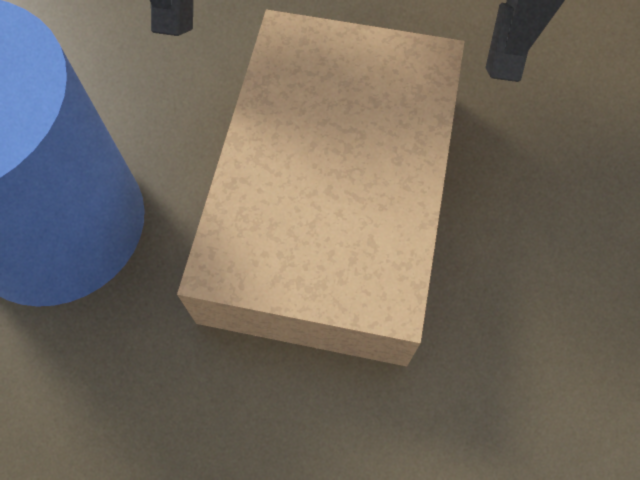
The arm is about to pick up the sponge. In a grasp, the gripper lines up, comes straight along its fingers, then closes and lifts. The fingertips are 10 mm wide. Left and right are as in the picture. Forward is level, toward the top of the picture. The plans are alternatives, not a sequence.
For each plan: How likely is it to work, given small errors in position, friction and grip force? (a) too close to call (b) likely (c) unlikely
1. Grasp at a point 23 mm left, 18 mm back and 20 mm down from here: c
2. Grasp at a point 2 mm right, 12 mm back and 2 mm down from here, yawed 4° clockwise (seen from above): c
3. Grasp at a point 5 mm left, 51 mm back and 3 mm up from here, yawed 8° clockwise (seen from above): c
